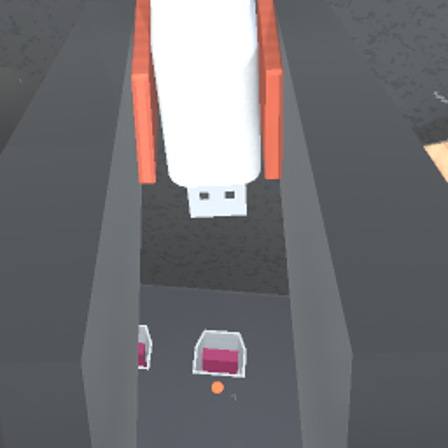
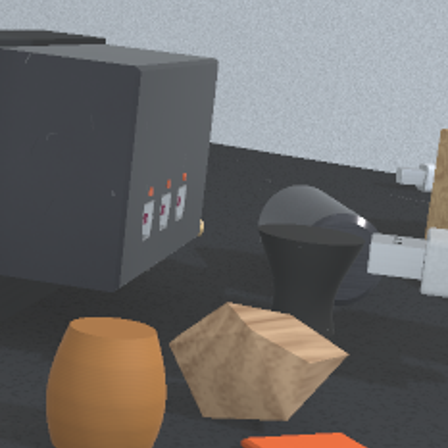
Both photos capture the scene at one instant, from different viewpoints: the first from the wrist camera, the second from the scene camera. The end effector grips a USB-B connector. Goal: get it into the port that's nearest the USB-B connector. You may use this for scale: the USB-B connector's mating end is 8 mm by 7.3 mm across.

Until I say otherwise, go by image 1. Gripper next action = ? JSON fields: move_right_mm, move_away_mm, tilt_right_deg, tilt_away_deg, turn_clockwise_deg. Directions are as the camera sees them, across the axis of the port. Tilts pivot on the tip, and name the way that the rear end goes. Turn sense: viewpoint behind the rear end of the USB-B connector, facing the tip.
{"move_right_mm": 0.8, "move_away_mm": -0.2, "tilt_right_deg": 3, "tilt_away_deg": 1, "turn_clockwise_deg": 6}
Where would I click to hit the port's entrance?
(220, 353)
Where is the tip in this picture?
(217, 195)
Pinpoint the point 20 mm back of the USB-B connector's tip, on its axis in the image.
(211, 112)
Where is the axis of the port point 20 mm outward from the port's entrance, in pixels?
(221, 298)
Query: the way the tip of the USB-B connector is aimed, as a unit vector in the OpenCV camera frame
[0.07, 0.62, 0.78]
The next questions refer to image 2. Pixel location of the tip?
(369, 253)
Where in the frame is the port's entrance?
(147, 220)
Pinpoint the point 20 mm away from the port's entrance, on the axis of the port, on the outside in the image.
(233, 233)
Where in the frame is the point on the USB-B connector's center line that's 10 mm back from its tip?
(415, 259)
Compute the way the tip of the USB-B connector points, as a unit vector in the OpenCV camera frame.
[-0.99, -0.13, 0.10]
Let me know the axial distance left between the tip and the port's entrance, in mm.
51
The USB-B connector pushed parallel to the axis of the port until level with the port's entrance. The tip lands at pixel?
(148, 220)
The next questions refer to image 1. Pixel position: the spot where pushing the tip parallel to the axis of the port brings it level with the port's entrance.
(215, 352)
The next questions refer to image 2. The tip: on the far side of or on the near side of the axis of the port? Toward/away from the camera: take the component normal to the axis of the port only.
Far side
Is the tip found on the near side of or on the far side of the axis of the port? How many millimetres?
1 mm to the far side
